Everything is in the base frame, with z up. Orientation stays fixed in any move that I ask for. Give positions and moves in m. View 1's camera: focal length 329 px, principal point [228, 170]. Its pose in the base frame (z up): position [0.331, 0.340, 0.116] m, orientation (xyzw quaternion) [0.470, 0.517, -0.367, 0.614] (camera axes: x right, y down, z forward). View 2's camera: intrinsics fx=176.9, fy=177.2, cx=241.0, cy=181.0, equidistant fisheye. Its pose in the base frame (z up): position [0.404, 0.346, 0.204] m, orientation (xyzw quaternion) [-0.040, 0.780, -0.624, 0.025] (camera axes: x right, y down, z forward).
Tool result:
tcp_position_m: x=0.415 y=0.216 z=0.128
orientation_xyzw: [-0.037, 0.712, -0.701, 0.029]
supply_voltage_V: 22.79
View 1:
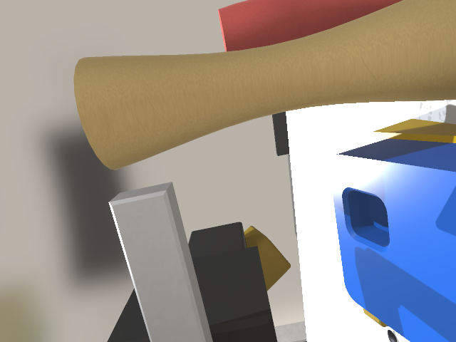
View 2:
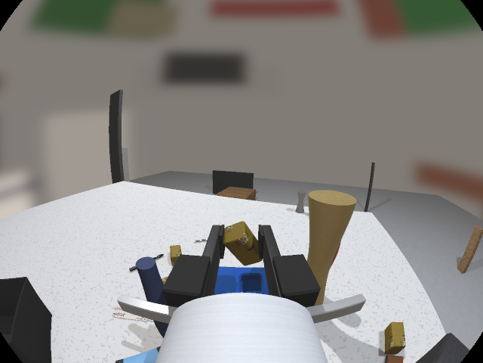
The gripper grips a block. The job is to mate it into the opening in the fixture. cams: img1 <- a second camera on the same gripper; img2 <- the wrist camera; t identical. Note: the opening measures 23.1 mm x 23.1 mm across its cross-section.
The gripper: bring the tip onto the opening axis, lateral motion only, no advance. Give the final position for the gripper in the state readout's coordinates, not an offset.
x=0.414 y=0.224 z=0.125
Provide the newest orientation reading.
[-0.037, 0.712, -0.701, 0.029]
